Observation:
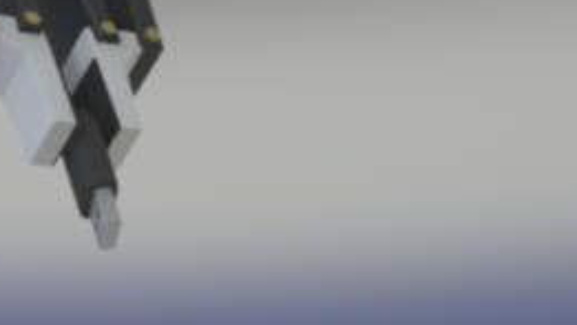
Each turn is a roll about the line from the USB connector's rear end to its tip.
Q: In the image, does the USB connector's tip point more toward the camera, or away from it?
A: Toward
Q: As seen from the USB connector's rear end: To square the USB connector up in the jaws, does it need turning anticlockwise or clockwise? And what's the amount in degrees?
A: 17.4° anticlockwise
